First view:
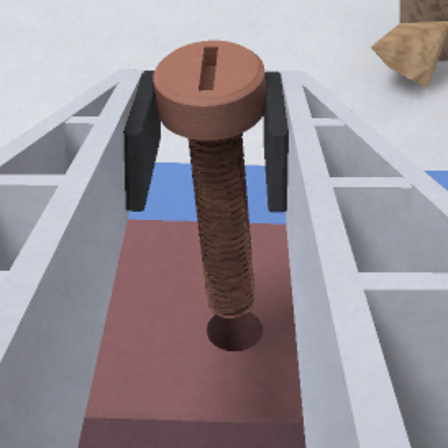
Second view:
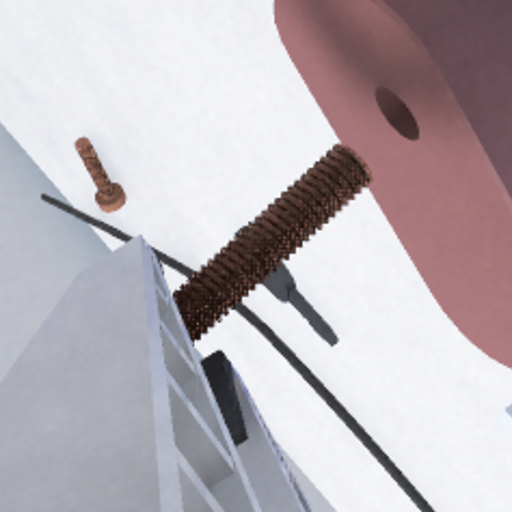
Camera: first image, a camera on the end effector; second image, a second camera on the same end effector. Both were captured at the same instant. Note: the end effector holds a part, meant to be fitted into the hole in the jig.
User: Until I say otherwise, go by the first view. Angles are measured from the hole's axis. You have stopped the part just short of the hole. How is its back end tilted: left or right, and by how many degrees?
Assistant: Left, 4.0°
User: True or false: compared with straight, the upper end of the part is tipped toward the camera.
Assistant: True
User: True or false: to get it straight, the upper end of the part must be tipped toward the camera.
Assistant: False
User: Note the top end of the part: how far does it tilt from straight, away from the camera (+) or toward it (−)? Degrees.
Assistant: -1.7°
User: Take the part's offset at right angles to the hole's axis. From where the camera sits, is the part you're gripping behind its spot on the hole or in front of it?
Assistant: In front
